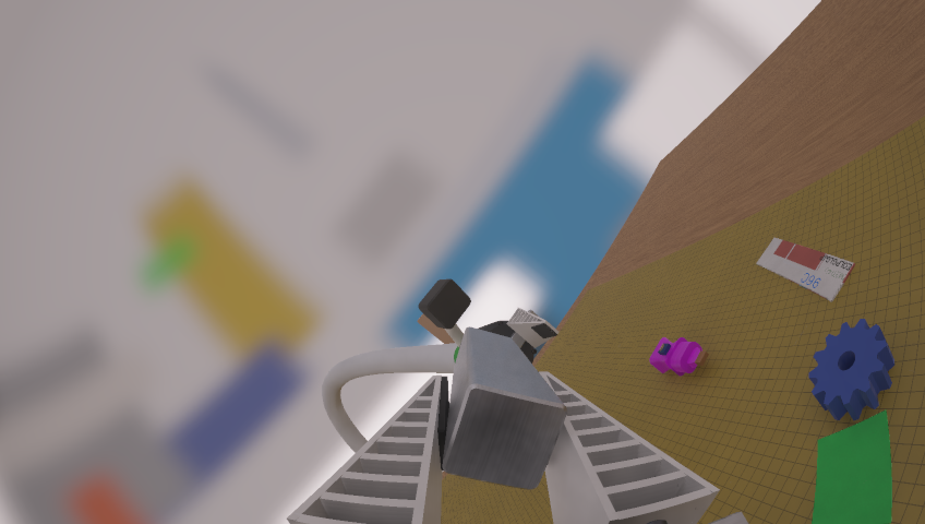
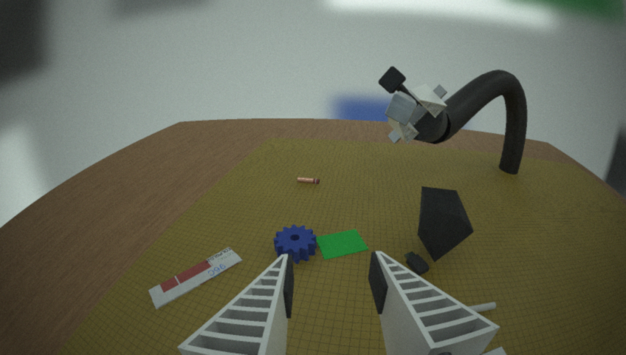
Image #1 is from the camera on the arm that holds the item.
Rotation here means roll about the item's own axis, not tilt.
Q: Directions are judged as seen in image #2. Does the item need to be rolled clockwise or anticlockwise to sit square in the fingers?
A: clockwise

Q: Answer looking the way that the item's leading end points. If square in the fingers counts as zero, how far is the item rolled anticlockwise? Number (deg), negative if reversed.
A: -17

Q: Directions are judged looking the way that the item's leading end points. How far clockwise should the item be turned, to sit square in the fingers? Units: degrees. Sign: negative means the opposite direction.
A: -17
